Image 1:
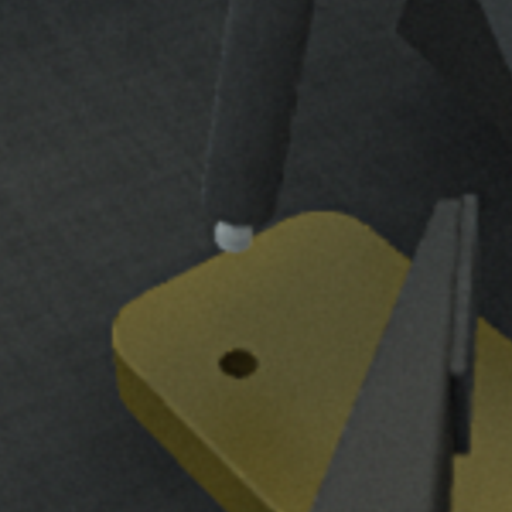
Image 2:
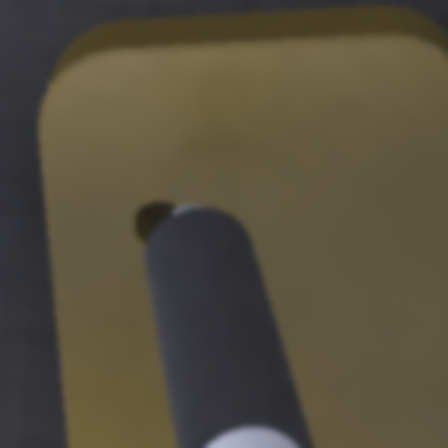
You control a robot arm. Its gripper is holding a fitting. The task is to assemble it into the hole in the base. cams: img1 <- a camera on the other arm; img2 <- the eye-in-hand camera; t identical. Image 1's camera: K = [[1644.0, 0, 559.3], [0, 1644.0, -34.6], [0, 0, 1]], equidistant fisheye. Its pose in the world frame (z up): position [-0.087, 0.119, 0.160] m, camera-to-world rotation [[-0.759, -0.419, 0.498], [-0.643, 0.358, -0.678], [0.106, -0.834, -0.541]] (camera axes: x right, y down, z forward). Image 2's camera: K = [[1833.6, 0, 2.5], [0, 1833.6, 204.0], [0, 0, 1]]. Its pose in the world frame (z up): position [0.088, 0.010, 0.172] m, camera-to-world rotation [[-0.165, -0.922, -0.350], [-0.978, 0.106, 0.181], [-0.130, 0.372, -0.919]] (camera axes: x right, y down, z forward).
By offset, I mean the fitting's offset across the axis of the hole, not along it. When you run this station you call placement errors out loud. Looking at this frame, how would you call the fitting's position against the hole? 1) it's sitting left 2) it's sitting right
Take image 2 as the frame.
2
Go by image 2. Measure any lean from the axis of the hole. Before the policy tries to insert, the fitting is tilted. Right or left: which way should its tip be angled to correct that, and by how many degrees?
Right, 8 degrees
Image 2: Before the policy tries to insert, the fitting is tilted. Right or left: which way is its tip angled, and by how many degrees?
Left, 8 degrees
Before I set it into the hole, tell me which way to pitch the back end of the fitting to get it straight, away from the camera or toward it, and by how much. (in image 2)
Toward the camera by 2°
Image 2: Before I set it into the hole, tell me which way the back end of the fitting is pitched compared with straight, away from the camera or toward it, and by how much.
Away from the camera by 2°
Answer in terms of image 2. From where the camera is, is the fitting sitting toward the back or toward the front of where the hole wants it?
front
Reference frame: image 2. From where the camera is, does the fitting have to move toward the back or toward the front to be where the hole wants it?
back
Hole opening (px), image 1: (238, 363)
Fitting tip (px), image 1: (233, 240)
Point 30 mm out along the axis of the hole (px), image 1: (233, 183)
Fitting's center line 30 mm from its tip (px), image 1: (266, 40)
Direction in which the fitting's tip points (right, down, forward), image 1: [-0.24, 0.84, 0.48]
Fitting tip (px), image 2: (191, 225)
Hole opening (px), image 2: (159, 225)
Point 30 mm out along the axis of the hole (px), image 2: (141, 364)
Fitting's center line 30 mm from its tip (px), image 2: (232, 399)
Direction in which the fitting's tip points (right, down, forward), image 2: [-0.01, -0.41, 0.91]
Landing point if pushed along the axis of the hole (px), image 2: (196, 167)
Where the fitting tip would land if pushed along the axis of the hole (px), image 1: (235, 323)
